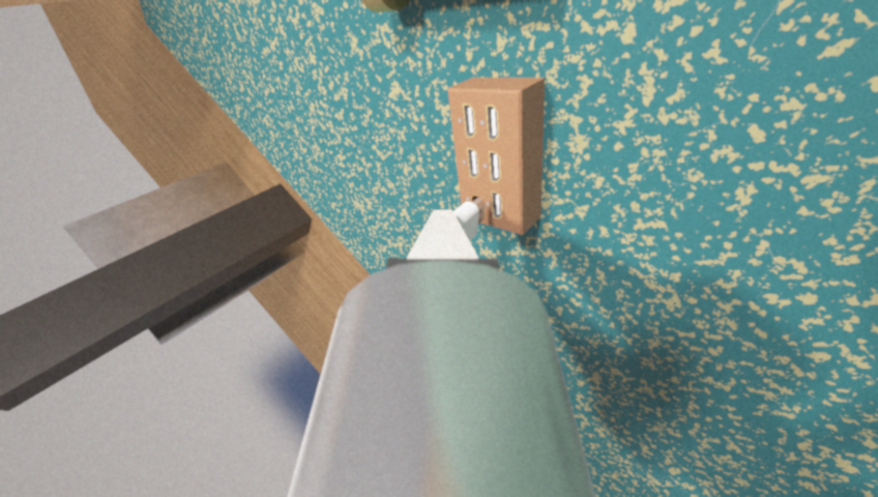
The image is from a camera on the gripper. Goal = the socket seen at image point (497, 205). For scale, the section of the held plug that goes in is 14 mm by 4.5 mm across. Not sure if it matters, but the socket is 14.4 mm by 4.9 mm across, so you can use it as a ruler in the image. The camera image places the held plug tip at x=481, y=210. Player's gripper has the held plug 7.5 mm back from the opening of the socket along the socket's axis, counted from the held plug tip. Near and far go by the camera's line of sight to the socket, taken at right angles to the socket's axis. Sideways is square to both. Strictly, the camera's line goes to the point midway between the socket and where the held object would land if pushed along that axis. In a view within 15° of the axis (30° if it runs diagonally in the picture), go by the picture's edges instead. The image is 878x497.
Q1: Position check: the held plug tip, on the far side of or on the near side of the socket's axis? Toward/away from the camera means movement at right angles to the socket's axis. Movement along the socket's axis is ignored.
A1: far side

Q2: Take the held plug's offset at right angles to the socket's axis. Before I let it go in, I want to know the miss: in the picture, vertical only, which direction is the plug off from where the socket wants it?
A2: Up

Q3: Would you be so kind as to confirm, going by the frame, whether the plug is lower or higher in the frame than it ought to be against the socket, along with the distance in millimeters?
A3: Higher, 3.3 mm

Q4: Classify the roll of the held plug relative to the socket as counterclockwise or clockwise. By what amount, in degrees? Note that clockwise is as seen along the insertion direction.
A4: 10° clockwise

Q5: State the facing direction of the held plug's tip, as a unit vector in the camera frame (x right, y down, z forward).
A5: [0.61, -0.53, 0.59]

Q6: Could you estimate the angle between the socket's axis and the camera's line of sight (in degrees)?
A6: 43

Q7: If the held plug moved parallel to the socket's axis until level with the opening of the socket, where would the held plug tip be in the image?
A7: x=489, y=203
